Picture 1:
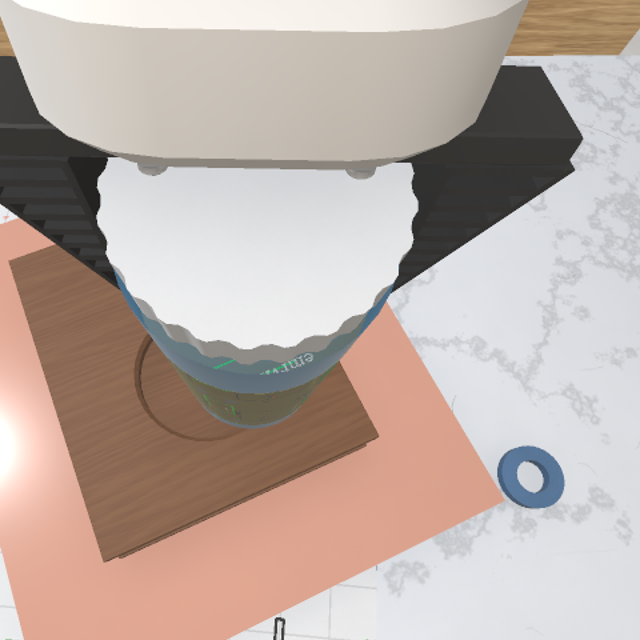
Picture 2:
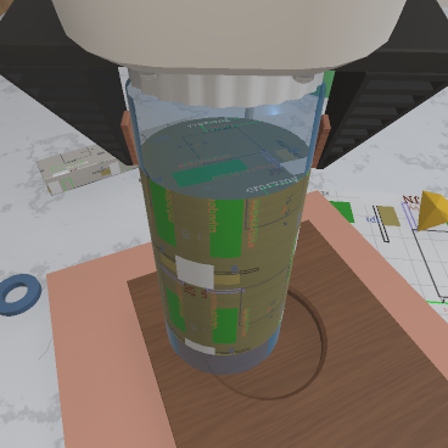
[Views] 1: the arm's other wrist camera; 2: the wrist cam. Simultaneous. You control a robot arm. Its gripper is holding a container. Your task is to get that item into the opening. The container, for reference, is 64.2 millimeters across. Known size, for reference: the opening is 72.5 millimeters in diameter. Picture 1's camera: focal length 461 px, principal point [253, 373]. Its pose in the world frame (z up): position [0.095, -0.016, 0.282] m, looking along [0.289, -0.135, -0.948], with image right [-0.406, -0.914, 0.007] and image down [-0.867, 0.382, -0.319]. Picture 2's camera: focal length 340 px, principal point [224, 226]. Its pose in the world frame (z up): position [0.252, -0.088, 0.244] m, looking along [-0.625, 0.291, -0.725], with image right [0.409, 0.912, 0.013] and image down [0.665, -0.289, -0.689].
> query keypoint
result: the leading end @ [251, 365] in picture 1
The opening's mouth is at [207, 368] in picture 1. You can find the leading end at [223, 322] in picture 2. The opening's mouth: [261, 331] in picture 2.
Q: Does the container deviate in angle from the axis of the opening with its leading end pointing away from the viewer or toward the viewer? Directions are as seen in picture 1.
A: Away
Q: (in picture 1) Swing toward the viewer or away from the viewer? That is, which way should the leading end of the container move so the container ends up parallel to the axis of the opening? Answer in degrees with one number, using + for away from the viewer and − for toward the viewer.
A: -7
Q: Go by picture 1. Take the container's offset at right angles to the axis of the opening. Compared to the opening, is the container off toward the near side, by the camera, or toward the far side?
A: Toward the near side, 4.2 mm.
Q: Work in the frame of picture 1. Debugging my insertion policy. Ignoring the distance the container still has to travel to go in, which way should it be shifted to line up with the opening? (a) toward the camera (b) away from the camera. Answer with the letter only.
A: b
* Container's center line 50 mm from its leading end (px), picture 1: [252, 337]
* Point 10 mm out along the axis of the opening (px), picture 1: [205, 362]
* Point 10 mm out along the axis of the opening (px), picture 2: [263, 323]
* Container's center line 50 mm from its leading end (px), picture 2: [223, 261]
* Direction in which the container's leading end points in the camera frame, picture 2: [-0.01, 0.77, 0.64]
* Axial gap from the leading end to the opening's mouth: 8.5 mm
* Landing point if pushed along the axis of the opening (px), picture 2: [223, 329]
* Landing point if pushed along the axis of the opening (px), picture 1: [251, 370]
